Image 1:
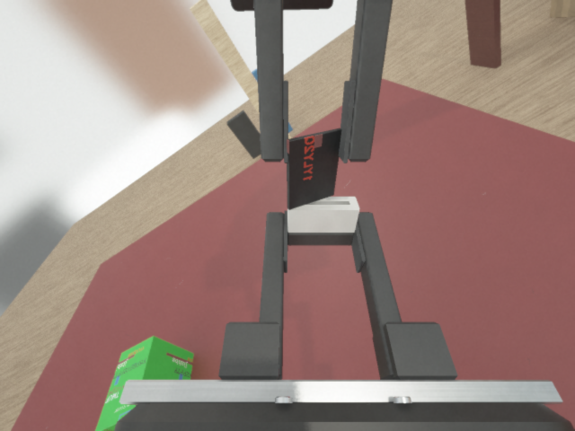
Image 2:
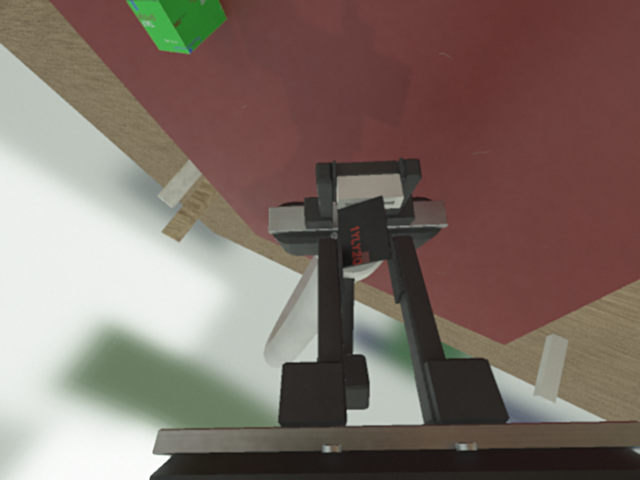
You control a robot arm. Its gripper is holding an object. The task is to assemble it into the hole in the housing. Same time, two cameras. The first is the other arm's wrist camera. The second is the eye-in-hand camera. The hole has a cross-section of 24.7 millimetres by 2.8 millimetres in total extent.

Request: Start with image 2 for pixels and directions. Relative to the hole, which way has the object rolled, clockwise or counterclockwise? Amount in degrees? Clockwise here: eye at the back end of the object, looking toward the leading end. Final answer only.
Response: counterclockwise, 28 degrees
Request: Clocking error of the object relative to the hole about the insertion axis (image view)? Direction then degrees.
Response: CCW 28 deg
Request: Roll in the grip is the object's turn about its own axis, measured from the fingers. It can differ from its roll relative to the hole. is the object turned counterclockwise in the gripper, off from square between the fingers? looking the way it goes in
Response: yes
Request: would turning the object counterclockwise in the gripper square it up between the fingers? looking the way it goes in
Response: no
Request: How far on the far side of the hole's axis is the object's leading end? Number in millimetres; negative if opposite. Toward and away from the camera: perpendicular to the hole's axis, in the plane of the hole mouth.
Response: -2
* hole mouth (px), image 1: [322, 203]
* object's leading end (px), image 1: [311, 201]
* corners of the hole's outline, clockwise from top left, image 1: [295, 201], [349, 201], [350, 204], [295, 204]
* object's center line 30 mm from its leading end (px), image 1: [315, 139]
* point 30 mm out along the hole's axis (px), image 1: [329, 140]
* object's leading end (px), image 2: [359, 203]
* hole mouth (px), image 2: [369, 203]
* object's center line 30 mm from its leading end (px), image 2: [364, 259]
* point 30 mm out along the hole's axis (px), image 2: [376, 259]
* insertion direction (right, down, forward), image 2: [-0.02, -0.89, 0.46]
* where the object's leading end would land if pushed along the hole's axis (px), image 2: [359, 203]
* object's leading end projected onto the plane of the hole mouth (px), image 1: [311, 201]
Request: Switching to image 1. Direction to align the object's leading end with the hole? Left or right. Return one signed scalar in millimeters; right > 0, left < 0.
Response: 5
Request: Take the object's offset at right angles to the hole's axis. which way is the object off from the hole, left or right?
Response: left
